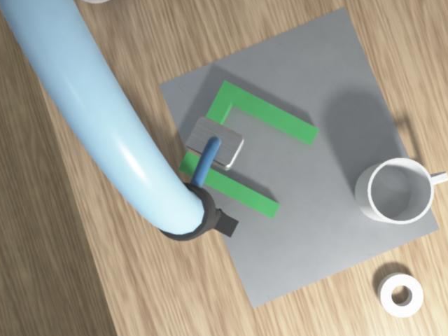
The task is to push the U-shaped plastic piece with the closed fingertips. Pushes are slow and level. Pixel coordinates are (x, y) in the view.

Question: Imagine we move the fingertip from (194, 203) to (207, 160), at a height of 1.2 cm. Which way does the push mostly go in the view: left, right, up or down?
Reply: up

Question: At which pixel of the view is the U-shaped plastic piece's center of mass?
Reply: (239, 145)

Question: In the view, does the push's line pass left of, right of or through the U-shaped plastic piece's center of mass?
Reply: Left of it

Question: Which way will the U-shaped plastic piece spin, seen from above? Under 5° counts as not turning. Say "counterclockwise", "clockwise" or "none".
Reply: clockwise
